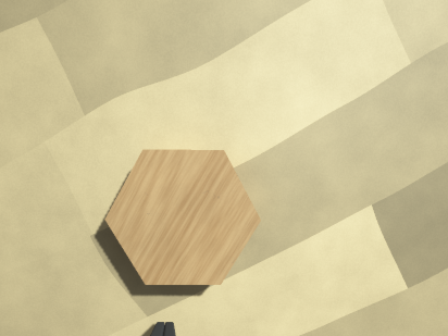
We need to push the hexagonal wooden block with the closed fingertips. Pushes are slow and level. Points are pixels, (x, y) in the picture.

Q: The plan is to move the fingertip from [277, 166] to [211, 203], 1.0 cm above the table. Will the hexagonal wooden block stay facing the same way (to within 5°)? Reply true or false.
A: true
